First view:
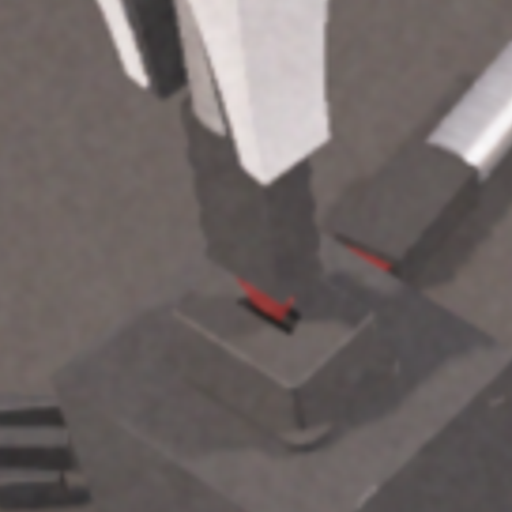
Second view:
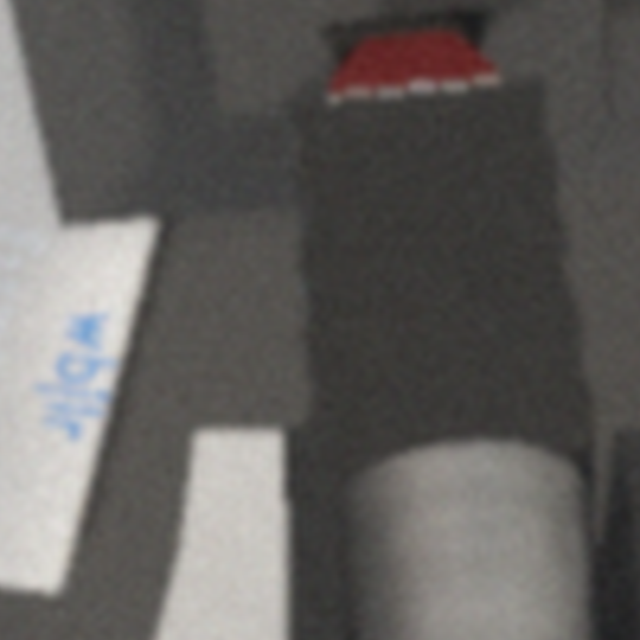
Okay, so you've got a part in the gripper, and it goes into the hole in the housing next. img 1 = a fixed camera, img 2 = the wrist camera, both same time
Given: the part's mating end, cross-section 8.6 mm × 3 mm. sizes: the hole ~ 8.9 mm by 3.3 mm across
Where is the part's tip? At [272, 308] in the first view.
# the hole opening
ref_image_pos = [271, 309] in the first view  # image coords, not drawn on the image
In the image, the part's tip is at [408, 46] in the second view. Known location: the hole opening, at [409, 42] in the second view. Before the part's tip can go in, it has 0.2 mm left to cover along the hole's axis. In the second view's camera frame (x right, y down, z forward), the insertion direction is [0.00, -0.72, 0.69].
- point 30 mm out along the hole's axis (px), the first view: [231, 128]
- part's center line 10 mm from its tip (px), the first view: [262, 247]
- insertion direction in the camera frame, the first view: [0.03, 0.51, 0.86]
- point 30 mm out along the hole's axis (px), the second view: [442, 461]
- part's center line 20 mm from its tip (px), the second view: [440, 330]
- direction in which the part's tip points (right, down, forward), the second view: [-0.04, -0.77, 0.64]
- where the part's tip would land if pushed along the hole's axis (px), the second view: [407, 43]
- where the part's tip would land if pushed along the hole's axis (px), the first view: [272, 310]
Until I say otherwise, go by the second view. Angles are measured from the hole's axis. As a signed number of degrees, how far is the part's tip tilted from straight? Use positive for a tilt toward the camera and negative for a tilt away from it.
+4°
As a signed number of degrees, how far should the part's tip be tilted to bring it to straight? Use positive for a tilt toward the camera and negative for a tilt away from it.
-4°
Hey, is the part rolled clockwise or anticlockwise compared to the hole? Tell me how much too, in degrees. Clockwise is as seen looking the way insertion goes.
1 deg clockwise
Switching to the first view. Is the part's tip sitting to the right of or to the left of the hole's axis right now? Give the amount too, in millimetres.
0 mm
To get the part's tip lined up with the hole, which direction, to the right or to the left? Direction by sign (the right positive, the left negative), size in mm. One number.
0
